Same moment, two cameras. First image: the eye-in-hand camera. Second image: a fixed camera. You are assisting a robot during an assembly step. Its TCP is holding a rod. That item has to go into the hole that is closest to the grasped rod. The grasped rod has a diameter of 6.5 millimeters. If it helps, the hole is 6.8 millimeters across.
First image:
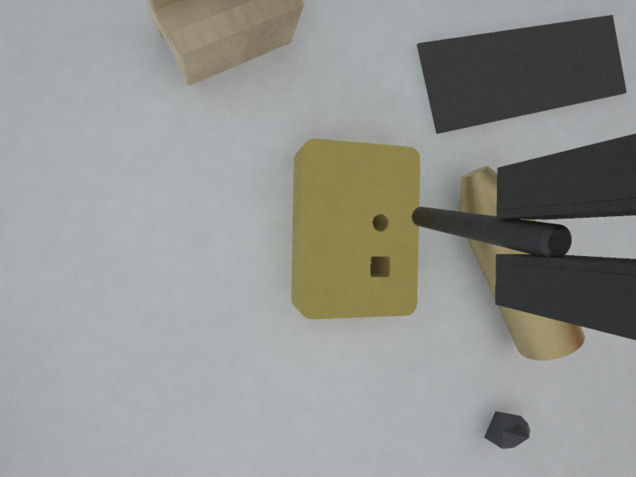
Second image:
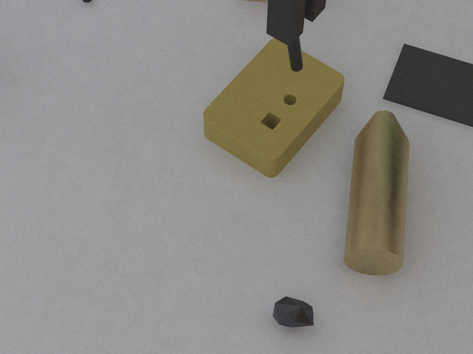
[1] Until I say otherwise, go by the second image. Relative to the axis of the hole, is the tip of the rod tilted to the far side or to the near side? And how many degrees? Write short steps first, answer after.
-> Tip at (296, 67)
10 mm back along its center line: (295, 56)
If it were straight, that would be at (298, 55)
The difference has a component of 1.1 px to the near side
At about 1.55 px/mm, that's 1.1 / 1.55 = 0.7 mm
Its tail end leans asin(0.7 / 10) = 4° that way, so its tip points to the far side
Final answer: far side, 4°

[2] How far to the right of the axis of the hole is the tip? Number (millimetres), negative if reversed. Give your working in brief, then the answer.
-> Tip at (296, 67), hole at (290, 99)
Gap along the axis ≈ 28.5 mm
Pushed straight in, it lands at (293, 99)
Its miss has a component of 3.7 px right
Scale that way ≈ 1.84 px/mm
Offset = 3.7 / 1.84 = 2.0 mm
Final answer: 2.0

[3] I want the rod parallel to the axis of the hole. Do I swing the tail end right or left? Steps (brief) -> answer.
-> Tip at (296, 67)
10 mm back along its center line: (295, 56)
If it were straight, that would be at (298, 55)
The difference has a component of 2.5 px left
At about 1.96 px/mm, that's 2.5 / 1.96 = 1.3 mm
Its tail end leans asin(1.3 / 10) = 7° that way, so its tip points right
Final answer: right
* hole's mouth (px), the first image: (381, 222)
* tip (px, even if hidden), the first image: (420, 216)
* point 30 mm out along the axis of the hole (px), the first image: (417, 219)
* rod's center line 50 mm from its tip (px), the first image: (522, 235)
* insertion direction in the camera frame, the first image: [-0.26, -0.02, 0.97]
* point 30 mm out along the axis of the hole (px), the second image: (293, 65)
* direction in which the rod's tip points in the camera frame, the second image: [0.13, 0.47, 0.88]
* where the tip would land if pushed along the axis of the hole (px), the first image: (385, 219)

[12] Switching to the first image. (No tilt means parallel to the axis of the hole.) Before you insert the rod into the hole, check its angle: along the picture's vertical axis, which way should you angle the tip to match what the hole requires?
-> Down
